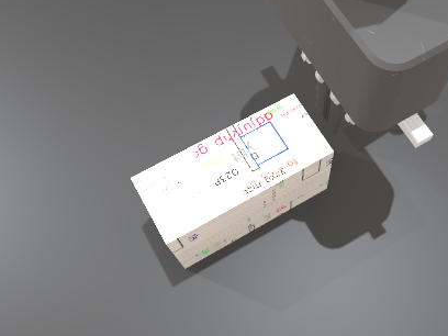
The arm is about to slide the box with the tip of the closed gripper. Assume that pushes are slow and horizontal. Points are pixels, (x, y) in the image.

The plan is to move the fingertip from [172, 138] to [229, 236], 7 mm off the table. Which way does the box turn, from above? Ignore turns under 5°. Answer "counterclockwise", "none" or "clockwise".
counterclockwise
